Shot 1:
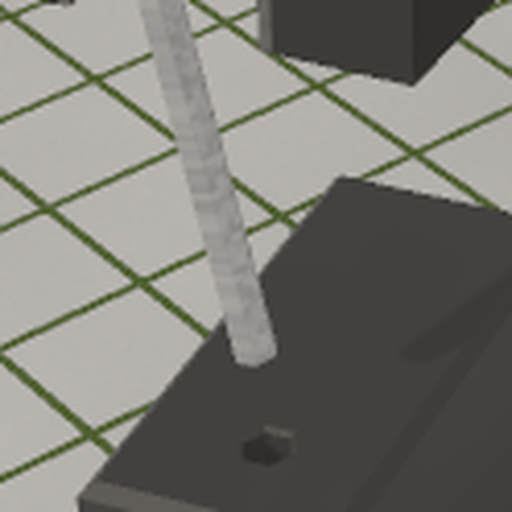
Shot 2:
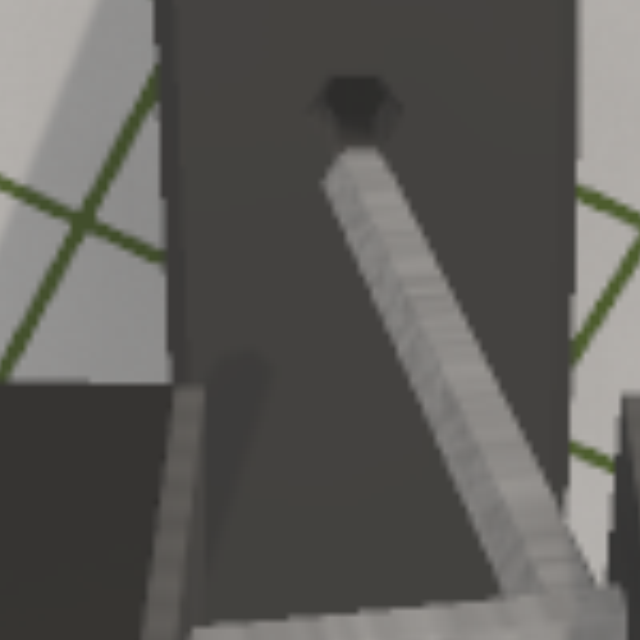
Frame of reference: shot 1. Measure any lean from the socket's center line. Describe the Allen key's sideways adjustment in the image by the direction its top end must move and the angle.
Right, 8.8°
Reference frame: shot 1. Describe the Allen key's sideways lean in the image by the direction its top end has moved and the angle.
Left, 8.8°
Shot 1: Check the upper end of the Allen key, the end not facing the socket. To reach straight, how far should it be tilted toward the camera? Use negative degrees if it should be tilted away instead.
7.4°
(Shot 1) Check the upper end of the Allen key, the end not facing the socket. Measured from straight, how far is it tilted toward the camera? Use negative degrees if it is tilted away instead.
-7.4°
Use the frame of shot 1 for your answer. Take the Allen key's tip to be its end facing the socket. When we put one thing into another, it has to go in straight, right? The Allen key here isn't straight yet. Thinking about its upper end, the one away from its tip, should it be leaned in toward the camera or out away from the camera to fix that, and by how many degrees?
In toward the camera, 7.4 degrees.
